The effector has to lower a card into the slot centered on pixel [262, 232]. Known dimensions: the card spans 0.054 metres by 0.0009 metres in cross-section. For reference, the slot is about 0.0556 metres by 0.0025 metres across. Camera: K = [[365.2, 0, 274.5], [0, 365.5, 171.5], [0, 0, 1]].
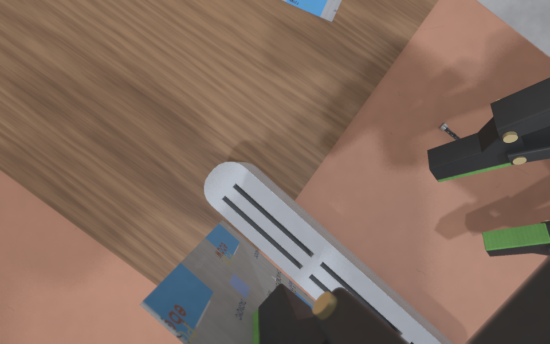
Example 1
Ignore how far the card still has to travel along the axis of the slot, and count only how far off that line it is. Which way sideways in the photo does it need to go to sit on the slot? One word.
left

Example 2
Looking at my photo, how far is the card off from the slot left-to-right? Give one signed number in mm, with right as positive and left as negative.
+7.1 mm

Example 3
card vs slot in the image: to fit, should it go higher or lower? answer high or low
high

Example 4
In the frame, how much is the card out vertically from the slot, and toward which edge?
5.3 mm, toward the bottom edge

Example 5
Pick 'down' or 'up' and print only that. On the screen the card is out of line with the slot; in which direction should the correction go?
up

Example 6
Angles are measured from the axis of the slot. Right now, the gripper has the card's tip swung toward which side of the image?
Left

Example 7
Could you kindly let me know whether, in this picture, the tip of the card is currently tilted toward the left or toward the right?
The tip is tilted toward the left.

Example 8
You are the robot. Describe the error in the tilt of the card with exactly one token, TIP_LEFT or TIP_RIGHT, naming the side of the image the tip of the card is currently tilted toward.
TIP_LEFT
